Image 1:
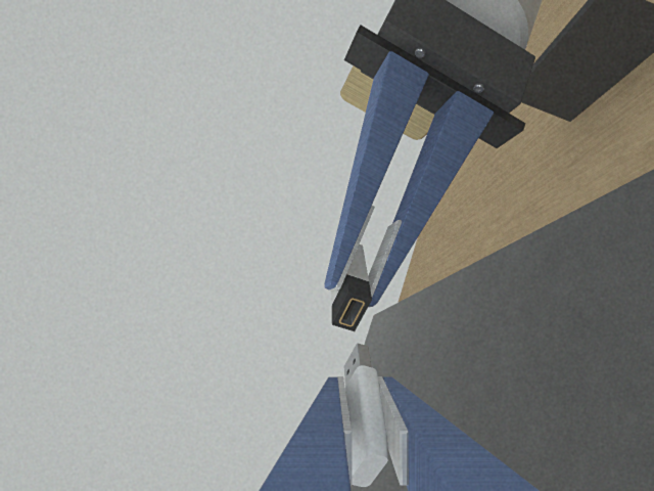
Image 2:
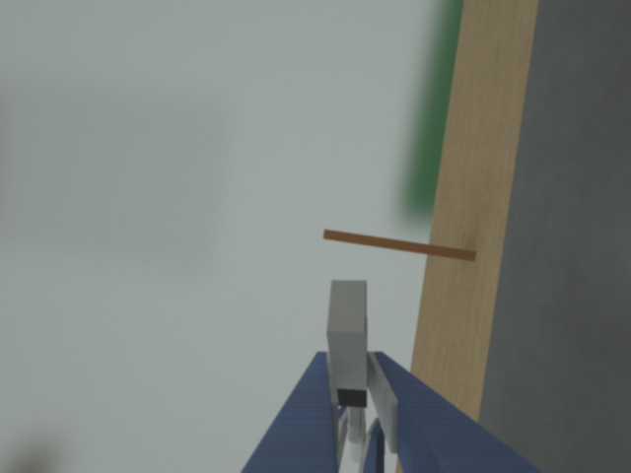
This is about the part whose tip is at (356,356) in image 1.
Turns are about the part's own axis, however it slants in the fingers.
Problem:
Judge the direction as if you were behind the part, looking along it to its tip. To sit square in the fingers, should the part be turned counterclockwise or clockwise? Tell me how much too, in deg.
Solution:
21° counterclockwise

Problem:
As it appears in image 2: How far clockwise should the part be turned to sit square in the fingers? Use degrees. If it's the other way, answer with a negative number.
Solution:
+21

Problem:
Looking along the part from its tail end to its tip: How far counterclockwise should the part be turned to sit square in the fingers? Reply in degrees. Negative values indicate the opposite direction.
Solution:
+21
